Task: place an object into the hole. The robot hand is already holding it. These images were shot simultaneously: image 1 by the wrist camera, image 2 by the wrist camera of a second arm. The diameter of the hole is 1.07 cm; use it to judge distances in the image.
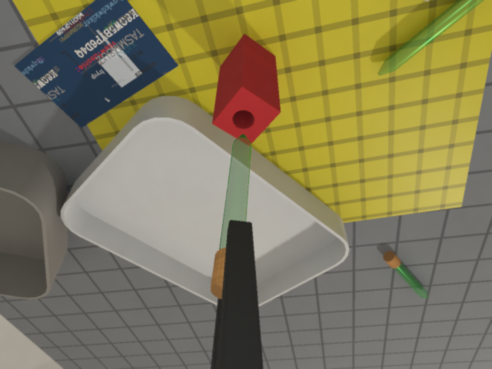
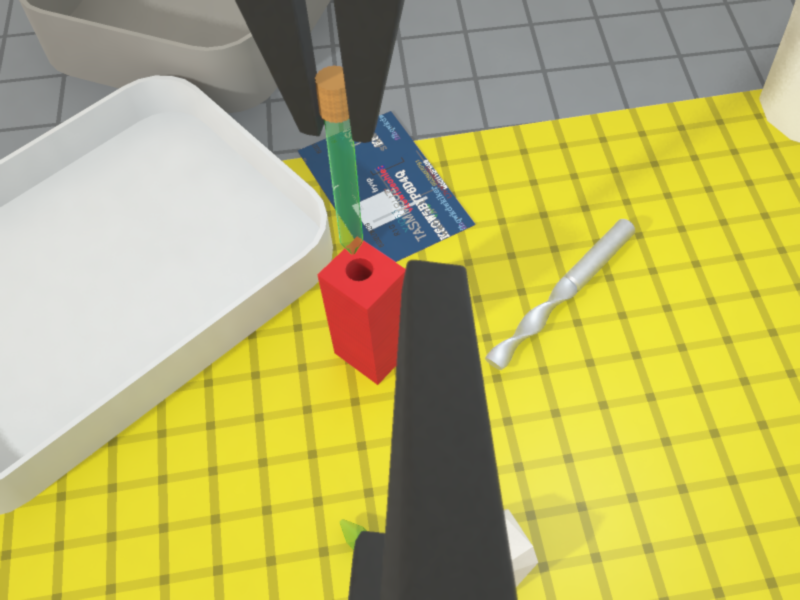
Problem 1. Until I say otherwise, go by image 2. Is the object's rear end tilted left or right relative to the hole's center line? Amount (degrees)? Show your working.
Tip at (352, 252)
50 mm back along its center line: (342, 158)
If it were straight, that would be at (339, 162)
The difference has a component of 3.7 px right
At about 3.09 px/mm, that's 3.7 / 3.09 = 1.2 mm
Its rear end leans asin(1.2 / 50) = 1° that way, so its tip points left
Answer: Right, 1°
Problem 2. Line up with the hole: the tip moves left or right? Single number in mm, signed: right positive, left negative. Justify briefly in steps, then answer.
Tip at (352, 252), hole at (359, 269)
Gap along the axis ≈ 11.1 mm
Pushed straight in, it lands at (355, 269)
Its miss has a component of 3.9 px left
Scale that way ≈ 2.63 px/mm
Offset = 3.9 / 2.63 = 1.5 mm
Answer: +1.5
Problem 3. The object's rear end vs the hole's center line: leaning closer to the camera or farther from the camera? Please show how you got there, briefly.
If it were straight, the object would be seen about 36° from end-on
It's seen about 38° from end-on
Its rear end leans 38 - 36 = 2° farther from the camera, so its tip points closer to the camera
Answer: Farther
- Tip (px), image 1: (243, 135)
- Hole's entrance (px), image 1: (243, 120)
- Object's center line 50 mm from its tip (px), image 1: (235, 212)
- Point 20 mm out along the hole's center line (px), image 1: (242, 144)
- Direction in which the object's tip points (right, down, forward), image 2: [0.02, 0.57, 0.82]
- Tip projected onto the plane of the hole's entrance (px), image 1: (243, 122)
